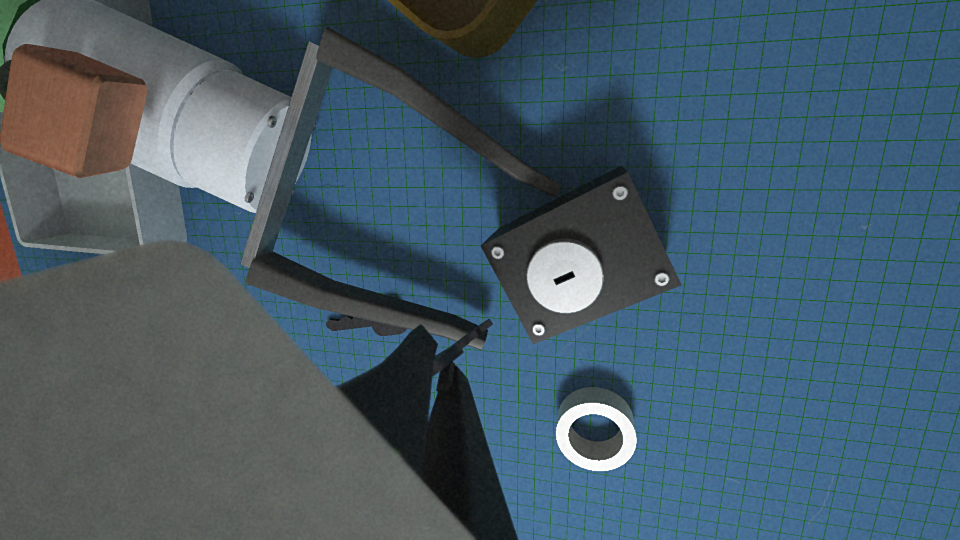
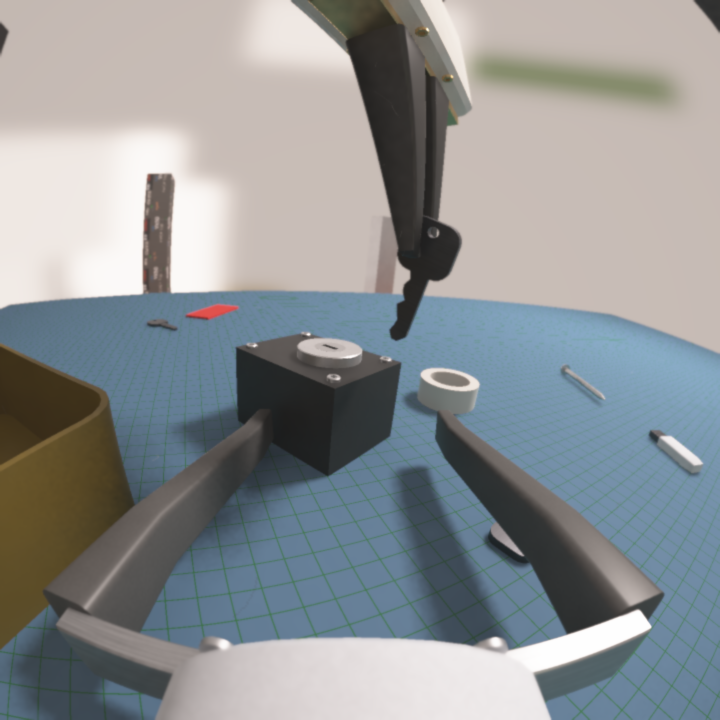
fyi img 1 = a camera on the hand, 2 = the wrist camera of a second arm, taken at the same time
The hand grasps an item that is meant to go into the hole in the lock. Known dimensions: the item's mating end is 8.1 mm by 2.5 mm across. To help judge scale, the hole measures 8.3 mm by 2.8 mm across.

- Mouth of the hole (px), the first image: [564, 278]
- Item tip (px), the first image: [489, 322]
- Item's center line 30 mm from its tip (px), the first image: [444, 356]
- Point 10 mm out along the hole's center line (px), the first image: [562, 285]
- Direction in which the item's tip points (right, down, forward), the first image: [0.53, -0.29, 0.80]
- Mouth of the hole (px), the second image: [330, 346]
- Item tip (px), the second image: [394, 338]
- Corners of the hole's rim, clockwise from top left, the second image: [321, 345], [325, 344], [339, 348], [335, 349]
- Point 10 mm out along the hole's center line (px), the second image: [331, 325]
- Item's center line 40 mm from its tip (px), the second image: [430, 244]
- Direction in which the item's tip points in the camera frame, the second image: [-0.27, 0.79, 0.55]
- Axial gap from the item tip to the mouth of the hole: 11 mm
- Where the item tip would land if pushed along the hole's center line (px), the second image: [391, 365]
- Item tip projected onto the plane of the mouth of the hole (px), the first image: [494, 312]
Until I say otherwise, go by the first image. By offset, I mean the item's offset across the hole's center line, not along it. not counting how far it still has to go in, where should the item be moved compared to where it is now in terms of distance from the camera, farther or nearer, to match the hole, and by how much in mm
nearer, 24 mm
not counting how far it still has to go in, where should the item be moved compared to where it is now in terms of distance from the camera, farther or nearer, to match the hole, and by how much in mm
nearer, 24 mm
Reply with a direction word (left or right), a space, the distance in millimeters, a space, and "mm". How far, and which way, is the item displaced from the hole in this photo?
left 20 mm
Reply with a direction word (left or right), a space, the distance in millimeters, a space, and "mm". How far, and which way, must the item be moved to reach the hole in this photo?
right 20 mm
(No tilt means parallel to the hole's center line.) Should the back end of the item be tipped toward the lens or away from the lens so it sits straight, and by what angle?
Toward the lens, 9°
